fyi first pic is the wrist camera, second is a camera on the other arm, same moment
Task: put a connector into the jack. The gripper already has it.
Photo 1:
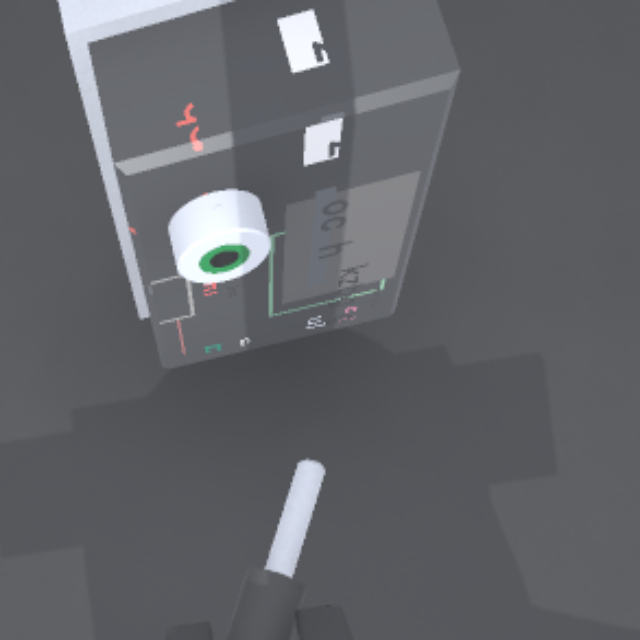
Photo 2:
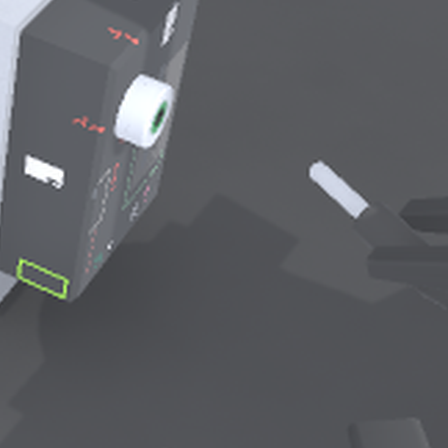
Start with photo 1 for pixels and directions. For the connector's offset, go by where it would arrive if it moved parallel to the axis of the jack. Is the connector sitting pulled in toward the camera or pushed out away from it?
Pushed out away from the camera, 1.7 mm.
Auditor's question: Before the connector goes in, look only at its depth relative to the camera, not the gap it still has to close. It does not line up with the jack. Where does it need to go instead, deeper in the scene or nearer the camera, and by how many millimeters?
Nearer the camera, 1.7 mm
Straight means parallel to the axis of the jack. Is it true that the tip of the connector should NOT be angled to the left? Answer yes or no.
no
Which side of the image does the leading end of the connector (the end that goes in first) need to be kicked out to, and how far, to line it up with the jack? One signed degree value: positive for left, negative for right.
29°
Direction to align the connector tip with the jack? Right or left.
left
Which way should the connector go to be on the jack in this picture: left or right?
left
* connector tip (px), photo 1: (312, 463)
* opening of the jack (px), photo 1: (224, 258)
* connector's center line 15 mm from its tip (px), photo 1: (282, 559)
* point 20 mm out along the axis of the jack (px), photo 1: (252, 374)
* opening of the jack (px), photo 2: (159, 117)
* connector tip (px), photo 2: (314, 167)
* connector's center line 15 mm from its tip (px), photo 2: (359, 209)
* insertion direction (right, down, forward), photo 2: [-0.86, -0.40, 0.31]
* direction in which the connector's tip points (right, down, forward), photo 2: [-0.51, -0.64, 0.58]
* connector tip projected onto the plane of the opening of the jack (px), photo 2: (168, 109)
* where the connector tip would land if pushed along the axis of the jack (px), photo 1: (259, 254)
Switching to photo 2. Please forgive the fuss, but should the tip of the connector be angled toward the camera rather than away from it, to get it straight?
Yes
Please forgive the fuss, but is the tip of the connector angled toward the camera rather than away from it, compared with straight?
No
